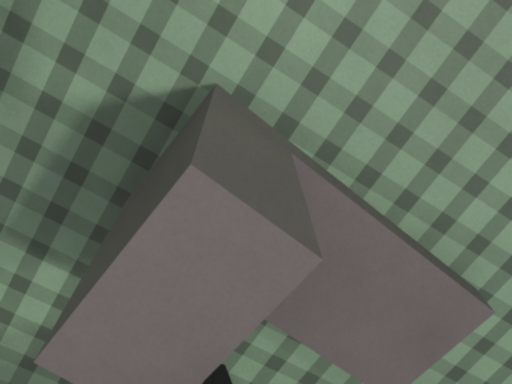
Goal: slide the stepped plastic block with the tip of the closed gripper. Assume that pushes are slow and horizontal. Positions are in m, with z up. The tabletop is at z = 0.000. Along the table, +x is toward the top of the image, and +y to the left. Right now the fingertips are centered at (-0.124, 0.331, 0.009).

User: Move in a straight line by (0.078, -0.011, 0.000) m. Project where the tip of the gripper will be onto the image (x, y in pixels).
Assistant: (246, 147)

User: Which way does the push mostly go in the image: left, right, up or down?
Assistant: up

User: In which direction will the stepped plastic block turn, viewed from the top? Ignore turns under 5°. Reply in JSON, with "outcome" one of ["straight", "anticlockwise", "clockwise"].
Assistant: {"outcome": "clockwise"}
